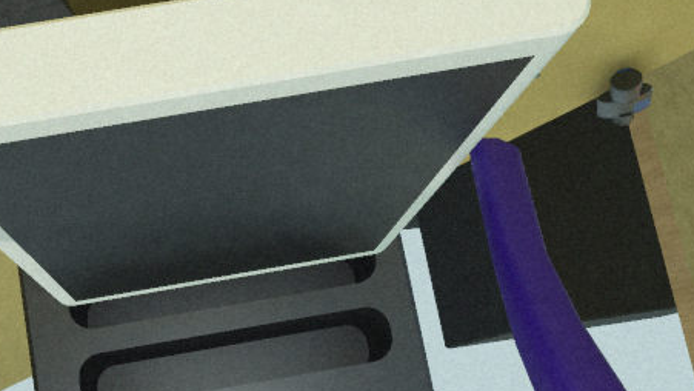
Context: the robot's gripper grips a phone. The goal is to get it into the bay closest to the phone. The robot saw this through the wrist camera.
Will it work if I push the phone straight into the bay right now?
Yes. It's lined up and straight, so guide it straight in.

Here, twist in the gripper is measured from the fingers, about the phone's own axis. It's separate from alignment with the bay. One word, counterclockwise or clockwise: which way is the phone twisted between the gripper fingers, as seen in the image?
counterclockwise
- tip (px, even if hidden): (221, 257)
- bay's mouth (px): (222, 279)
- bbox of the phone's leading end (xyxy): [55, 214, 387, 300]
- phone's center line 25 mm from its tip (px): (222, 231)
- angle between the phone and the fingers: 59 degrees
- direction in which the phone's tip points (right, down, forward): [-0.01, 0.21, 0.98]
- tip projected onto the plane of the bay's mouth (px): (221, 280)
